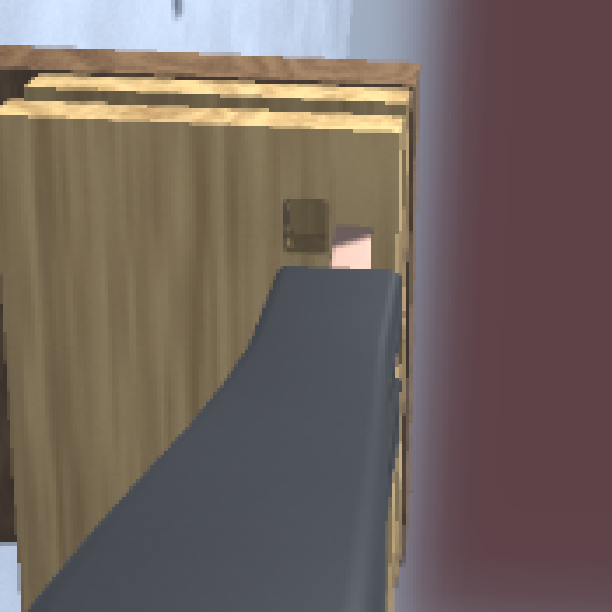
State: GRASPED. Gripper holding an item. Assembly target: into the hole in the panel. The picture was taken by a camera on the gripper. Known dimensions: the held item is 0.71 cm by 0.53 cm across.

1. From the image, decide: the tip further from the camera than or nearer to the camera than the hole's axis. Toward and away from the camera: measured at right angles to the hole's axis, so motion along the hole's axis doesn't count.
further
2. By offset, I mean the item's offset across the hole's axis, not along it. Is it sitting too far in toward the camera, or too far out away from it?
Too far out away from it
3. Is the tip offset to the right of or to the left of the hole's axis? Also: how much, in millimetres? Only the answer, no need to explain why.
7.2 mm right
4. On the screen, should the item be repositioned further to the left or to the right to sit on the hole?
It should be repositioned further to the left.
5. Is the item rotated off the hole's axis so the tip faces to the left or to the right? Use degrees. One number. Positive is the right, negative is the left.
-5
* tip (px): (351, 249)
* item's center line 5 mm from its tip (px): (350, 265)
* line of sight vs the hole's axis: 27°
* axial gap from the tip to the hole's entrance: 0.4 mm
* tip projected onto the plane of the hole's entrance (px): (352, 247)
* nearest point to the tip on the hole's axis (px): (304, 228)
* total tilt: 5°
